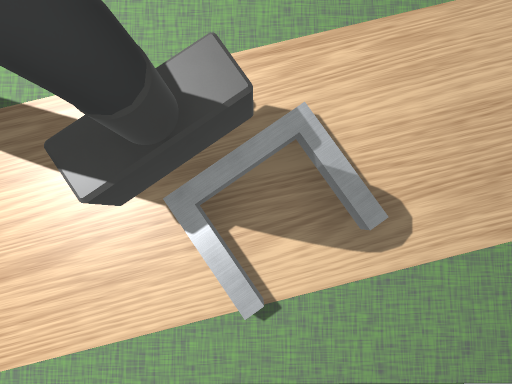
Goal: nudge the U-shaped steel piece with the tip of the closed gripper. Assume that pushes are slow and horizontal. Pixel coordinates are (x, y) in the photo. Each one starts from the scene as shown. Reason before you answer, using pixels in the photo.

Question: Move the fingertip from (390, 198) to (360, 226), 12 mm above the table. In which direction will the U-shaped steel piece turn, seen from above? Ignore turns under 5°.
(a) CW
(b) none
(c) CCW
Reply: Center of mass: (264, 193)
Looking along the push, its line passes 86 mm left of the center of mass.
Pushing on the left turns it clockwise.
Answer: a

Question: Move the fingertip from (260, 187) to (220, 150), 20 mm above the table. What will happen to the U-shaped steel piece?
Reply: Center of mass: (264, 193)
Looking along the push, its line passes 1 mm right of the center of mass.
That leaves almost no lever to turn it.
Answer: It slides along with almost no turn.

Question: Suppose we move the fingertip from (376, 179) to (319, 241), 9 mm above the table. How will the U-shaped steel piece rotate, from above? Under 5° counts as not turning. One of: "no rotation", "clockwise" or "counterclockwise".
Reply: Center of mass: (264, 193)
Looking along the push, its line passes 71 mm left of the center of mass.
Pushing on the left turns it clockwise.
Answer: clockwise
